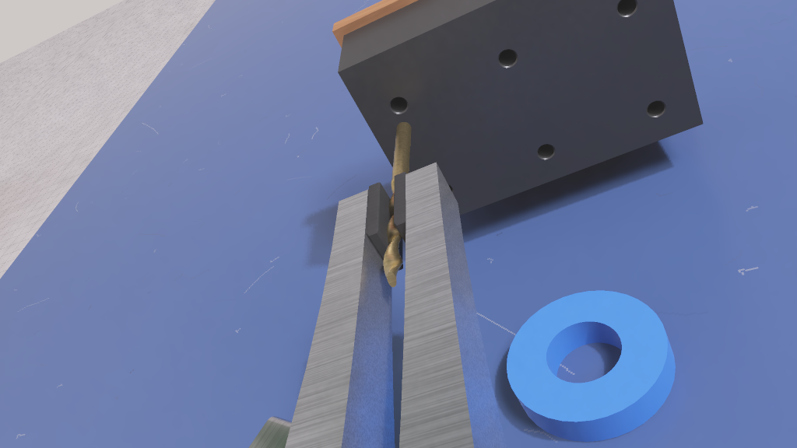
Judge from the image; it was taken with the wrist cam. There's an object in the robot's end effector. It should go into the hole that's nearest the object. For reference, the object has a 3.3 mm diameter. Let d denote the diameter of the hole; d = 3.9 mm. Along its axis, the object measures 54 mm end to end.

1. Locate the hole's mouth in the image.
(398, 105)
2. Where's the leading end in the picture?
(404, 127)
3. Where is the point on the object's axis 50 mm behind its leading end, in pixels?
(392, 266)
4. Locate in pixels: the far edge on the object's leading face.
(404, 134)
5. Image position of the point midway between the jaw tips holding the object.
(398, 197)
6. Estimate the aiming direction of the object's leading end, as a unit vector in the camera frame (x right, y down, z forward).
[0.04, -0.58, 0.82]
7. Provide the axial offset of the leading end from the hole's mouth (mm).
6 mm
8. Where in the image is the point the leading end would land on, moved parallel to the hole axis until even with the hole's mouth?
(403, 114)
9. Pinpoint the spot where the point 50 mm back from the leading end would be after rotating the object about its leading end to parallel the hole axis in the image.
(405, 274)
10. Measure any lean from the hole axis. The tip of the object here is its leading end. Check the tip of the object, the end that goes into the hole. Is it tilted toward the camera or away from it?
Away from it
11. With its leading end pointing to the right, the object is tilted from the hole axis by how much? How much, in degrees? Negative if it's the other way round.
2.5
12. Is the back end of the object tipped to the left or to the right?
left
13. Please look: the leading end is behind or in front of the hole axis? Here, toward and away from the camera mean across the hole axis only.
Behind
